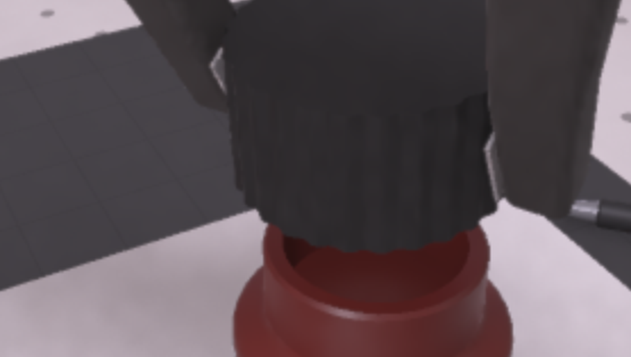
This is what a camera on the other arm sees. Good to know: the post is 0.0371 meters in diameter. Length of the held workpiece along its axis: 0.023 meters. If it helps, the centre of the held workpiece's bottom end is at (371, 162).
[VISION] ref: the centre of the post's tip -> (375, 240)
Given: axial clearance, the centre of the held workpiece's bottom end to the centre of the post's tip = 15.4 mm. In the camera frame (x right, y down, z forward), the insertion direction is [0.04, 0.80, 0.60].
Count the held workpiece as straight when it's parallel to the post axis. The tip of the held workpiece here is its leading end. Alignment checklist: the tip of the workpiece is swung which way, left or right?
right
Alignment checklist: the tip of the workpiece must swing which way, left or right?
left
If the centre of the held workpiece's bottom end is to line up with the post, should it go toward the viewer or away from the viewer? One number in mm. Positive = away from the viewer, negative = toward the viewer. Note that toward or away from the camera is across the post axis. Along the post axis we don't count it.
0
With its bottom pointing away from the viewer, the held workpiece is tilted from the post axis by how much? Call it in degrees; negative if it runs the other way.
1
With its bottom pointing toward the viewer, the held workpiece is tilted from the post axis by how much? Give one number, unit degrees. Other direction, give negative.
-1
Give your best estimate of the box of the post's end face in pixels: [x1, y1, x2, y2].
[267, 177, 485, 313]
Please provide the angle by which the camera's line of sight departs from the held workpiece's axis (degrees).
54 degrees
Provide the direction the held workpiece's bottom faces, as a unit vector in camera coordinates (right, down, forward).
[0.08, 0.78, 0.61]
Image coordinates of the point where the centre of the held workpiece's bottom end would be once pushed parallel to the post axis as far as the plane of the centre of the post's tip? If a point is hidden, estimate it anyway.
(368, 239)
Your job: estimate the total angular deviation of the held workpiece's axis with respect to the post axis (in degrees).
2 degrees
